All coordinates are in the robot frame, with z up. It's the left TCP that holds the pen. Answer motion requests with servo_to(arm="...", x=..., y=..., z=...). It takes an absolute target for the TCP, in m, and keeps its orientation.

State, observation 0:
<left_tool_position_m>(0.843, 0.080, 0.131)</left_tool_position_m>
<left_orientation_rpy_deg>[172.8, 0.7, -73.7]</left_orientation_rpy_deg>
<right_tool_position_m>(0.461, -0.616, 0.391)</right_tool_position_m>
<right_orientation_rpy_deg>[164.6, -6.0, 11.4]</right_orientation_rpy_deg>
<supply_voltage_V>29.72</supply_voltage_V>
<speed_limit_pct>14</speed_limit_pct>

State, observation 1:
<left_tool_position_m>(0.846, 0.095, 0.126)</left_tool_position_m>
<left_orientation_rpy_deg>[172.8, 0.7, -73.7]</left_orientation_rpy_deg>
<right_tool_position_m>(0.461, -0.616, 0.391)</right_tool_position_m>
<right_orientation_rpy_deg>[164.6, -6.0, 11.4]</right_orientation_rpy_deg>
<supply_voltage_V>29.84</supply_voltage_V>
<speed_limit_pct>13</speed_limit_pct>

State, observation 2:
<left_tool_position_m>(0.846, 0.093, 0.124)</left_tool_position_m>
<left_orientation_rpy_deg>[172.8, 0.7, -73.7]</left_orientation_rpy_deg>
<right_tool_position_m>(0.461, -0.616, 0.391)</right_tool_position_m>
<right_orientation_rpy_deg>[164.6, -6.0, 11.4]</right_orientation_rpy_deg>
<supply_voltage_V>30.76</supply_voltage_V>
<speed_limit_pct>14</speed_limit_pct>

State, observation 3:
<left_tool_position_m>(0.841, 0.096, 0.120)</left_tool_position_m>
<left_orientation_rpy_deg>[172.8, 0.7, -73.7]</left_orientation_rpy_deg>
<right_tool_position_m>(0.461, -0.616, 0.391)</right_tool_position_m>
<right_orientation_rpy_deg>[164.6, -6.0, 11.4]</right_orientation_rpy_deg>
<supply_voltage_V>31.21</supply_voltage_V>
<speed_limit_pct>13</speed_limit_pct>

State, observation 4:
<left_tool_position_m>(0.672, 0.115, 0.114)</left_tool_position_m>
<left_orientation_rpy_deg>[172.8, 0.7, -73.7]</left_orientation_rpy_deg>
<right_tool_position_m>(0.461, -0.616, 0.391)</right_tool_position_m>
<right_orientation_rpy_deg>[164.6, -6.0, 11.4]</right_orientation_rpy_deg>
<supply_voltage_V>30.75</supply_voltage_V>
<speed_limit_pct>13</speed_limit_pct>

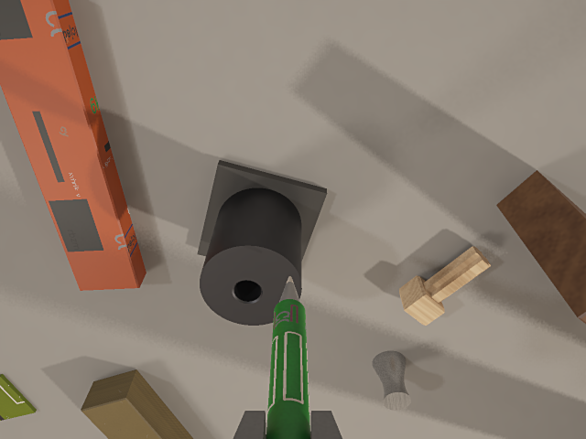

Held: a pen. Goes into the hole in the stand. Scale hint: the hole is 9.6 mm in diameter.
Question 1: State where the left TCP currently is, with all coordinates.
(0.672, 0.115, 0.114)
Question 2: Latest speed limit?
13%
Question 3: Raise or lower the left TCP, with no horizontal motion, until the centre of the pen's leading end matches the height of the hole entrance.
servo_to(arm="left", x=0.672, y=0.115, z=0.107)
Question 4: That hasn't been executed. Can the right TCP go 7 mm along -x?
servo_to(arm="right", x=0.454, y=-0.616, z=0.391)
